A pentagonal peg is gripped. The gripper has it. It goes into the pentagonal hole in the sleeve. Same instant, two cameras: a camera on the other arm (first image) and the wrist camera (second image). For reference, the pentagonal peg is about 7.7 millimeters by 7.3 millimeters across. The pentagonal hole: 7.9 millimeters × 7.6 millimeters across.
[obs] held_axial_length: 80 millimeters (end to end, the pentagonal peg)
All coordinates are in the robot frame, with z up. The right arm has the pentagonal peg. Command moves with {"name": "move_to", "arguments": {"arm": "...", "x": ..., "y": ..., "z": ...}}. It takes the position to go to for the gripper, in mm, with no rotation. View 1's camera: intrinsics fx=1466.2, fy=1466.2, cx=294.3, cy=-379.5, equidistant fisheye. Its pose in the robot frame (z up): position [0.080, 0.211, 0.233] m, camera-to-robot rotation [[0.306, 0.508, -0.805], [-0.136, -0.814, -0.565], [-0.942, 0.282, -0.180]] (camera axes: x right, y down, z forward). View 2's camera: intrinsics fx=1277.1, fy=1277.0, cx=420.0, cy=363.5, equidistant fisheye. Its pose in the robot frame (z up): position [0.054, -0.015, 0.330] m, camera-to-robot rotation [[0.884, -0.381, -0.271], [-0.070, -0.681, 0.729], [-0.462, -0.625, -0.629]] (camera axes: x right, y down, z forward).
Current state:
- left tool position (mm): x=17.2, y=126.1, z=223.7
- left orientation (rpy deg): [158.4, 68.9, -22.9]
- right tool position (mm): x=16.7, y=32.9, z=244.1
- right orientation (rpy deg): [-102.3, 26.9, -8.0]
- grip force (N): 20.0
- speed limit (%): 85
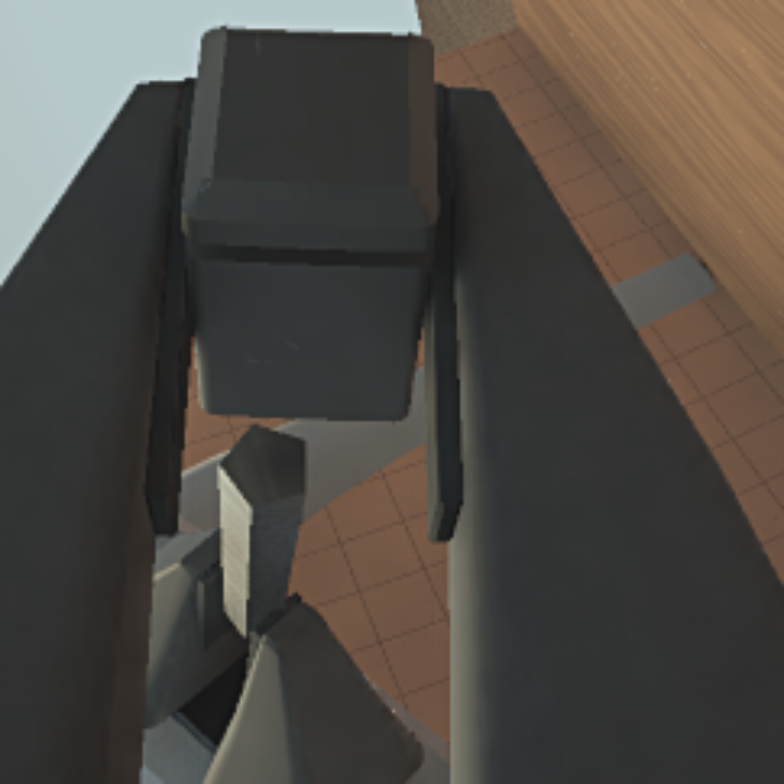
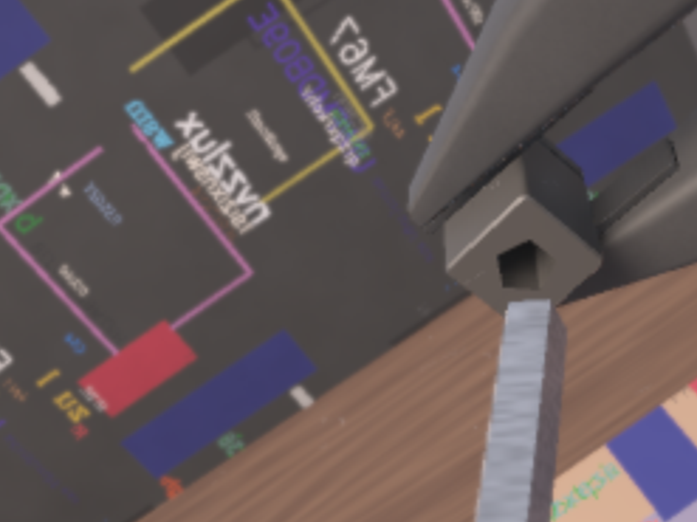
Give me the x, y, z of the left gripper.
x=17.2, y=126.1, z=223.7

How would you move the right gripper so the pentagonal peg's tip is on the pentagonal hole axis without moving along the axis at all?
{"name": "move_to", "arguments": {"arm": "right", "x": 15.3, "y": 32.3, "z": 240.4}}
